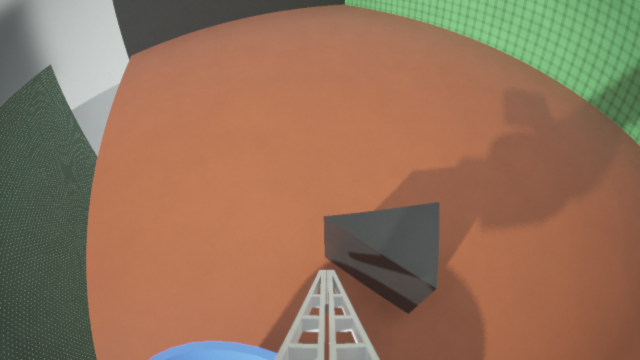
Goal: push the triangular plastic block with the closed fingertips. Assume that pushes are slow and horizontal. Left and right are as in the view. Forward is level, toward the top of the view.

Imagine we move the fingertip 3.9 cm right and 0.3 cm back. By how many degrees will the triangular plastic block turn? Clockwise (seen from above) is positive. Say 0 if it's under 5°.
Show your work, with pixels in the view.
The push goes from (326, 274) to (411, 275).
In the view, it goes mostly right.
The center of mass is at (391, 254). Projected to the push's height, it's at (396, 244).
The push's line passes below the center of mass.
Pushing right, below the center of mass, turns it counterclockwise.
Answer: -16
